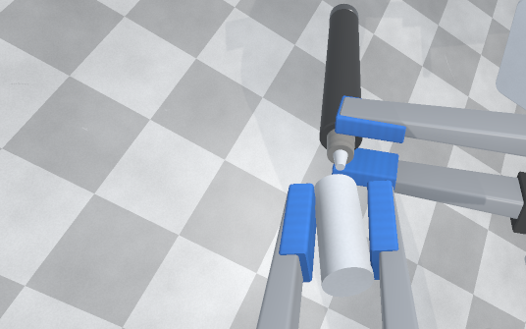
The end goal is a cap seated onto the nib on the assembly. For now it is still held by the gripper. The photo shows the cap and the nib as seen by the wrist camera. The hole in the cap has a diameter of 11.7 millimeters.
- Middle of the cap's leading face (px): [335, 188]
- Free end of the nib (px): [340, 167]
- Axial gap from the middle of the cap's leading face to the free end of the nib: 11.1 mm
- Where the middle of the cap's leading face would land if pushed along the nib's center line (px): [335, 164]

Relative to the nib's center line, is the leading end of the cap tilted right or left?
Left

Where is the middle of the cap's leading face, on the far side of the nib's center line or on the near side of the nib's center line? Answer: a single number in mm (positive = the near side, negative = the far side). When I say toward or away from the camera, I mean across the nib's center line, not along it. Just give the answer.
1.2

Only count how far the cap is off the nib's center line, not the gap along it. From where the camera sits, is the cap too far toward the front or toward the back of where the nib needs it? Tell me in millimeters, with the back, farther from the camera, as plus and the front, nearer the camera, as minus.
-1.2 mm

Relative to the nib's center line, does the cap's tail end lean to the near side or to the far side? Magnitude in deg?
1 degree to the far side

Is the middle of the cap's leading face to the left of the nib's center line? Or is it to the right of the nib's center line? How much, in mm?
1.5 mm left

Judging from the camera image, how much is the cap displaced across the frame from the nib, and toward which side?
1.5 mm toward the left
